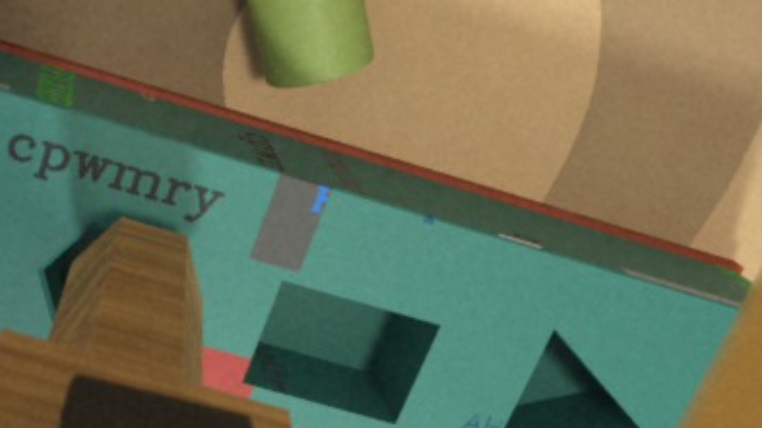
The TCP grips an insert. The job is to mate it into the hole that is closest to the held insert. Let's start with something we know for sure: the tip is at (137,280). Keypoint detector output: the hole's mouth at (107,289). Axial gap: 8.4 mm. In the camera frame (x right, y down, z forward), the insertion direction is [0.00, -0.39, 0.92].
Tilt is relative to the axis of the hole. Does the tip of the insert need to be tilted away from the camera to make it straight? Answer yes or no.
no
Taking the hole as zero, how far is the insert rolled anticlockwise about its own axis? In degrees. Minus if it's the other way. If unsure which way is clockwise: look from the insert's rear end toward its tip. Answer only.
1
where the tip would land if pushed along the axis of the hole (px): (136,263)
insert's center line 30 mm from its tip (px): (127,346)
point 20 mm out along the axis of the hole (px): (109,334)
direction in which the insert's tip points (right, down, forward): [0.08, -0.36, 0.93]
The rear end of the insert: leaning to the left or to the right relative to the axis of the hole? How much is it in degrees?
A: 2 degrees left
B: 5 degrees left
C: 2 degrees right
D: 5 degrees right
B
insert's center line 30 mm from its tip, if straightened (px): (144,352)
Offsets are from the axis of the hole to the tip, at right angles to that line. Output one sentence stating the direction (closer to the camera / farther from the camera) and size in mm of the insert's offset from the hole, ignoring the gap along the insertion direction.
The insert is 4.8 mm closer to the camera.
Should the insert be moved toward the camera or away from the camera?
away from the camera
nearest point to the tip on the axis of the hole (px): (108,307)
